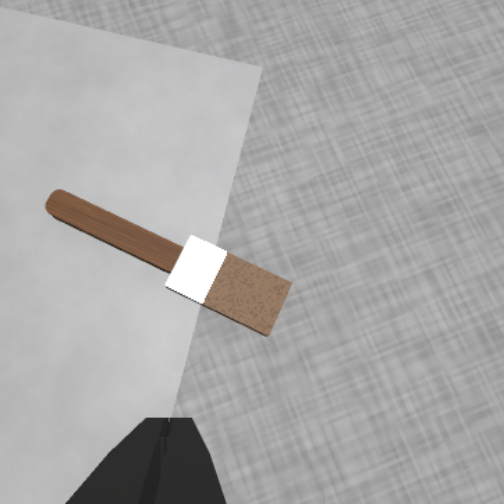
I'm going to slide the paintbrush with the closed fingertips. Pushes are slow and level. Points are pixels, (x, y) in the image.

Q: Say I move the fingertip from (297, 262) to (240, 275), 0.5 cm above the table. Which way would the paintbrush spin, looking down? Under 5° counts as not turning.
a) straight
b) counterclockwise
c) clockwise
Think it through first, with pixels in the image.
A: In the image, it goes mostly left.
The center of mass is at (178, 261).
The push's line passes below the center of mass.
Pushing left, below the center of mass, turns it clockwise.
Answer: c
